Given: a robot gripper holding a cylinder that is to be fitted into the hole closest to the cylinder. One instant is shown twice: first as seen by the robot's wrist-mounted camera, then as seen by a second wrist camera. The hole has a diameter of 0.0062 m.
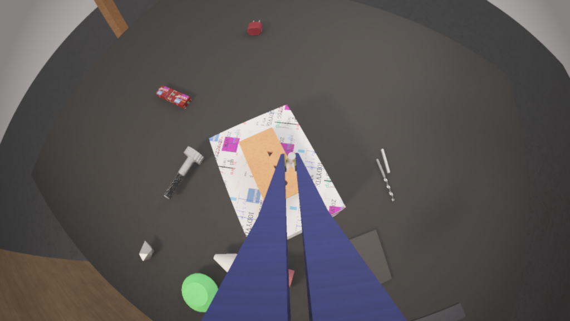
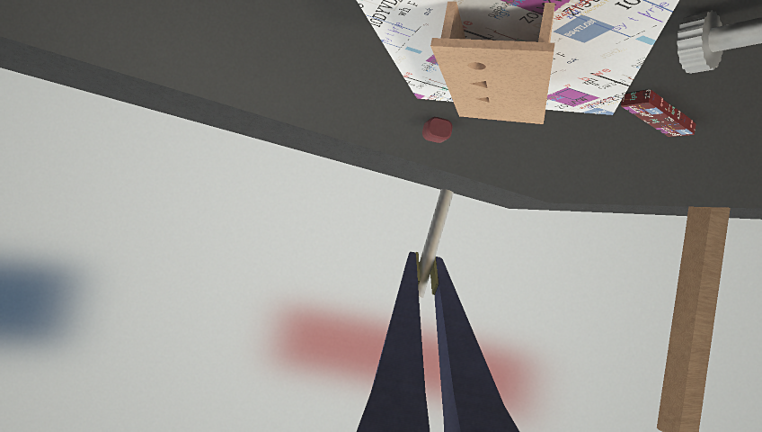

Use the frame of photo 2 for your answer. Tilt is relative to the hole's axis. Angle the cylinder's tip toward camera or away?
toward
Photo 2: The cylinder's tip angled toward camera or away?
away
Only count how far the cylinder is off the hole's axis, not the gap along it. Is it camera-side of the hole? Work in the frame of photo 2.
Yes.
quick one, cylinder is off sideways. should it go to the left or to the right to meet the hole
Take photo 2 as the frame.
to the right
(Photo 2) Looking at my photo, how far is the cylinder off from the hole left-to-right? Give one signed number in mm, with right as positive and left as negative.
-2 mm
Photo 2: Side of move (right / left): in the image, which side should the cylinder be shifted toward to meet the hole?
Right
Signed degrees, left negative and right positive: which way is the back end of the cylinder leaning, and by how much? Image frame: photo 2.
-6°
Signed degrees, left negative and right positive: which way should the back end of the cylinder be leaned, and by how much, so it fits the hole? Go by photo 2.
+6°
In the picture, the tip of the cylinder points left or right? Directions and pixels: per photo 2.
right
